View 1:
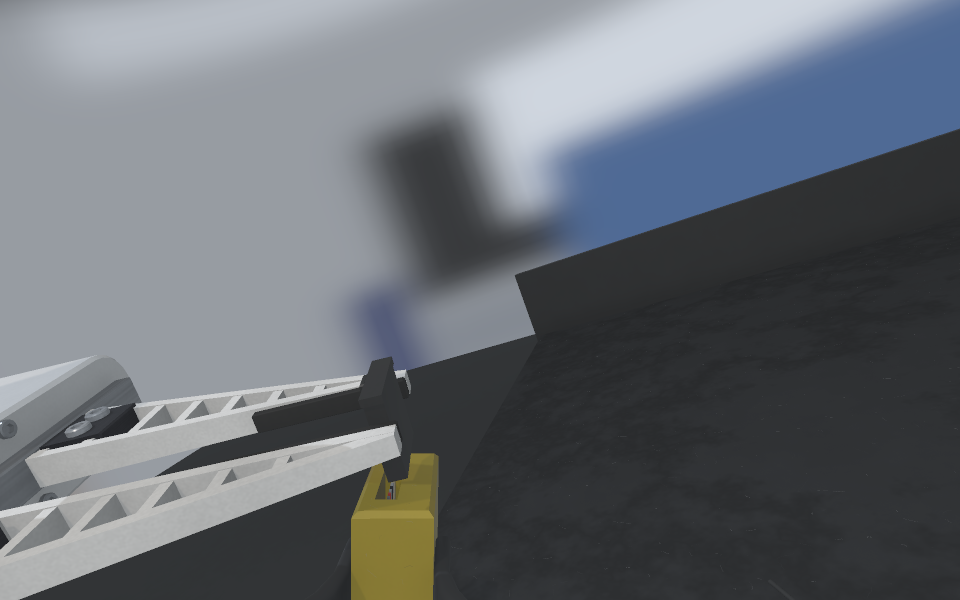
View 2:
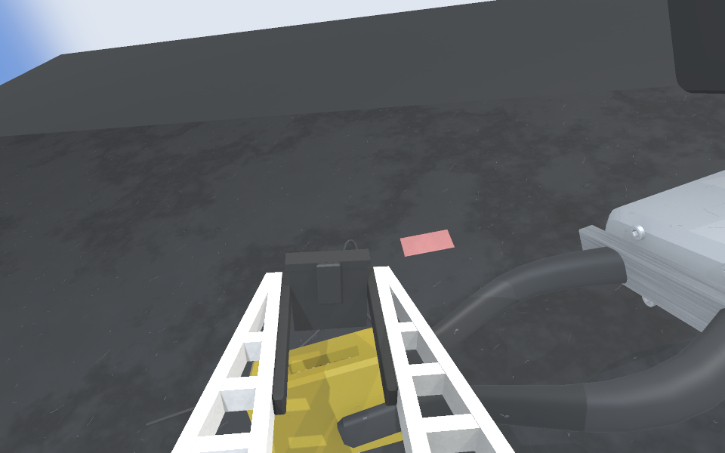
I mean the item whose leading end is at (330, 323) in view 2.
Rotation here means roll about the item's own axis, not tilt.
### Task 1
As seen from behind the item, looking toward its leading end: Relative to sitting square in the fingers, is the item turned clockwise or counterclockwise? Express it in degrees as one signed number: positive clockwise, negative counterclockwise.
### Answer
0
